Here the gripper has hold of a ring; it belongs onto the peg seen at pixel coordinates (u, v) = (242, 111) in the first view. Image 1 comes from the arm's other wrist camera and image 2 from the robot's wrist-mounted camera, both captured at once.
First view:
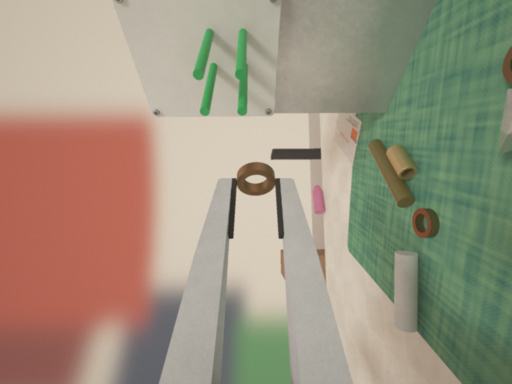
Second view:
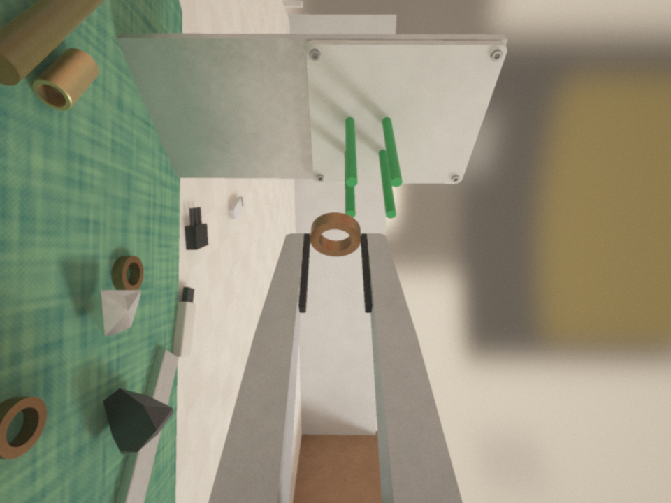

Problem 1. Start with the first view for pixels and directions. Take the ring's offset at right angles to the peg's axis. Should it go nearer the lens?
Yes
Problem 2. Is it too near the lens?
No
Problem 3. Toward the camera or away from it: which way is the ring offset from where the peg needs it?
Away
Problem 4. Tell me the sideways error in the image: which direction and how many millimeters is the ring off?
Right, 8.3 mm
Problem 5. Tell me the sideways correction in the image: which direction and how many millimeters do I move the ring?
Left, 8.3 mm
